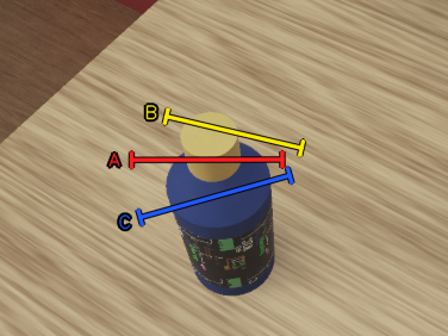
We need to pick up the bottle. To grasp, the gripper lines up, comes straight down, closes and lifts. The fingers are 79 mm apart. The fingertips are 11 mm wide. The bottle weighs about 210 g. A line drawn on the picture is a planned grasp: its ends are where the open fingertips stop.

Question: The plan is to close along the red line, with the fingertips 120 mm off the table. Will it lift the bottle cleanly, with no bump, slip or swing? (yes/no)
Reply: yes
